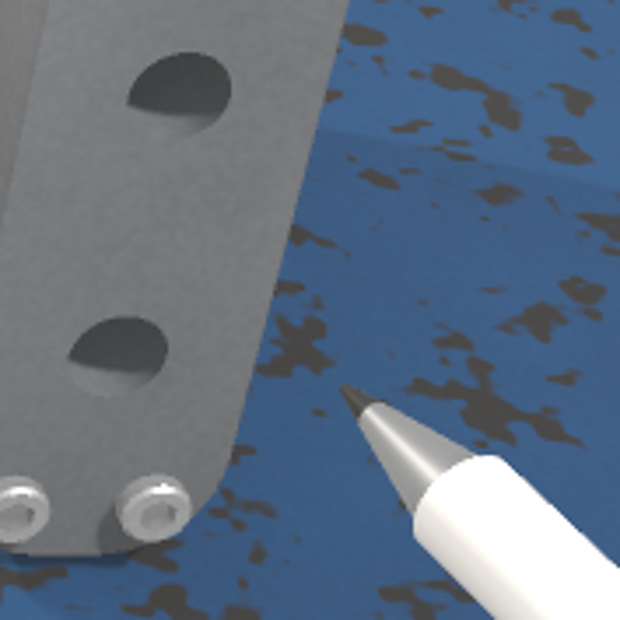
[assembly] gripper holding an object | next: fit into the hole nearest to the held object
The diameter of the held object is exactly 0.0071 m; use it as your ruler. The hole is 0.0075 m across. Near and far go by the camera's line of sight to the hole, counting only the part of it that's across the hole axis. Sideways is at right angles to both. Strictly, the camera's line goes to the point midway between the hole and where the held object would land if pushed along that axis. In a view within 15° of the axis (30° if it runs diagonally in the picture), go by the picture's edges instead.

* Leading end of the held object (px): [344, 388]
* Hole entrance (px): [179, 96]
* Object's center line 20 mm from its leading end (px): [558, 596]
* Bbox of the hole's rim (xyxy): [127, 52, 231, 139]
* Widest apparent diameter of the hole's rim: 108 px
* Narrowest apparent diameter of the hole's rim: 83 px
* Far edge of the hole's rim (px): [200, 132]
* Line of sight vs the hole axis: 39.9 degrees
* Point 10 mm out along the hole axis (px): [228, 180]
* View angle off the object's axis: 54.6 degrees
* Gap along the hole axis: 31.5 mm
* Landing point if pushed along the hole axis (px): [177, 103]
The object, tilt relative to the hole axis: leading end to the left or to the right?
Left
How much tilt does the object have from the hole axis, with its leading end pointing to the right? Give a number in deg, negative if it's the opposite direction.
-13.1
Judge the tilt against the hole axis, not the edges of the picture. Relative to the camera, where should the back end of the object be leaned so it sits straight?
Toward the camera
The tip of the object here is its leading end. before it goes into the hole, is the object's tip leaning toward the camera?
yes
